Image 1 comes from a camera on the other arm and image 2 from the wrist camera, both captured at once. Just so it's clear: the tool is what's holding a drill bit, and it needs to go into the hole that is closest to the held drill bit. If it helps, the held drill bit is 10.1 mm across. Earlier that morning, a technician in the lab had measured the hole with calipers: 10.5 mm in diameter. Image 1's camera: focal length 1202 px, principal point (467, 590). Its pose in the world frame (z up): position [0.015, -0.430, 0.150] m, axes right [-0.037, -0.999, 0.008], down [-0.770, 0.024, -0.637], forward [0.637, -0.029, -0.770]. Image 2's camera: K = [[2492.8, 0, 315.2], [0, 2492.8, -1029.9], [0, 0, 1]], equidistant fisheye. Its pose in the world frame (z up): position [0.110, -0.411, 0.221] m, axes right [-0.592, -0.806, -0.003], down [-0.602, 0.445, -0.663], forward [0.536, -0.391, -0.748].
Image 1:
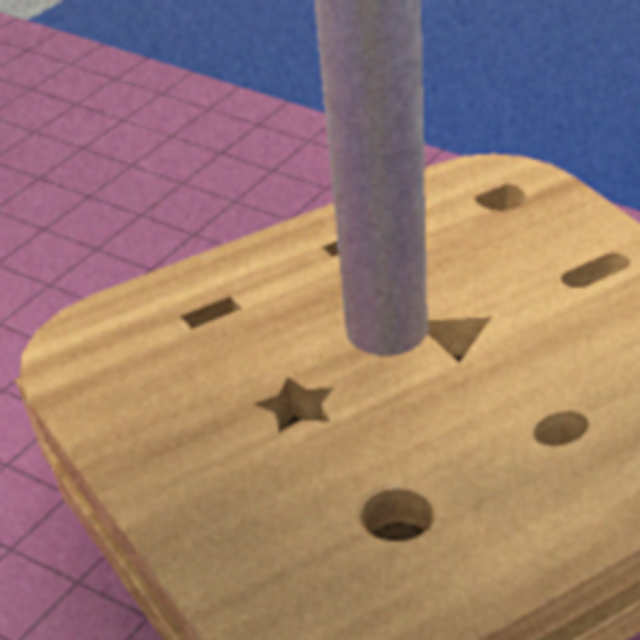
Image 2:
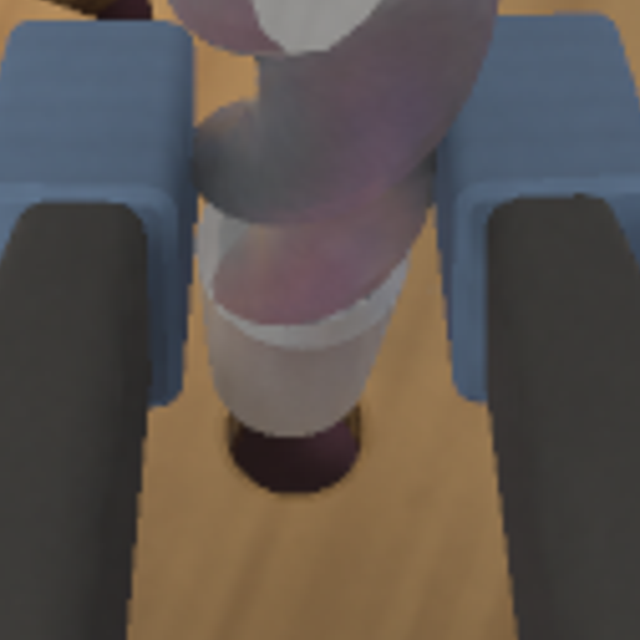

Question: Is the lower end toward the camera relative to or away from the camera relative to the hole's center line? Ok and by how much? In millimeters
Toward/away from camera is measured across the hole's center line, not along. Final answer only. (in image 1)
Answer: 0.0 mm

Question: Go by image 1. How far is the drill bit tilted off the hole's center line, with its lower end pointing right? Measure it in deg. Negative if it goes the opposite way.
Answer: 0.1

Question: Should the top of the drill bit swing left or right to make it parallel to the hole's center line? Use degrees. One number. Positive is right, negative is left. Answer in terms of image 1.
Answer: 0.1

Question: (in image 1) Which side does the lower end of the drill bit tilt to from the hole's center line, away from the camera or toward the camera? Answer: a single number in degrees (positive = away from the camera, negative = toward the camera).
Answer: 2.7

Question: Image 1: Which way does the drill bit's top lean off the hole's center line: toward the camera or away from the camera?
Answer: toward
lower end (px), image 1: (387, 334)
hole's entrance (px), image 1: (397, 511)
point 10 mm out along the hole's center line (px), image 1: (394, 461)
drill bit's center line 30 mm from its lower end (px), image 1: (374, 109)
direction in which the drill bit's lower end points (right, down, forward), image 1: [-0.01, 0.60, 0.80]
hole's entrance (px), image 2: (294, 429)
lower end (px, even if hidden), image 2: (289, 363)
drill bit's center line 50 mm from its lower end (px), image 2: (305, 226)
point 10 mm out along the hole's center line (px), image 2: (293, 411)
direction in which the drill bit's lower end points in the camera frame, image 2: [-0.02, 0.63, 0.77]
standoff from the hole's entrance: 31.5 mm
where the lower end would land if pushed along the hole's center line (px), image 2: (294, 429)
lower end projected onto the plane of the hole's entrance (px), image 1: (397, 511)
